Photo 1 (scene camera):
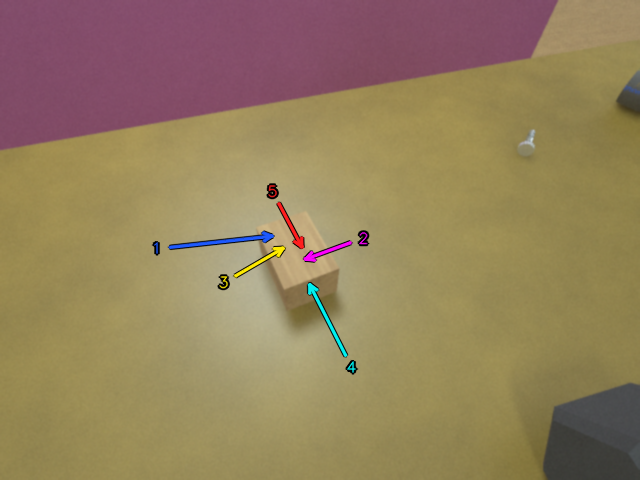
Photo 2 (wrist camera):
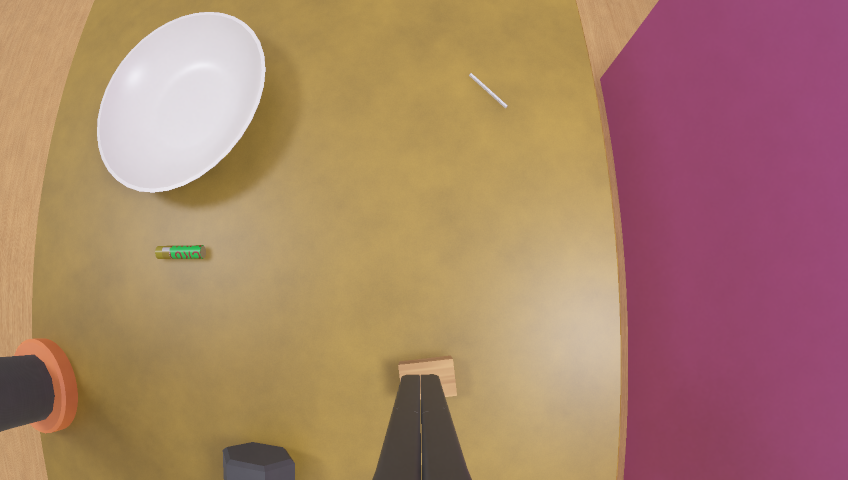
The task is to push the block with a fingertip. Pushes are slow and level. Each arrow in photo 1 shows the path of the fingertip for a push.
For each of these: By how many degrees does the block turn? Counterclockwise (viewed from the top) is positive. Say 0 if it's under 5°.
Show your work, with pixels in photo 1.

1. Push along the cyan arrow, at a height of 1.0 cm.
Center of mass: (296, 259)
Path: (345, 355) to (309, 284)
The line of the push goes through the center of mass.
That leaves almost no lever to turn it.
Answer: 0
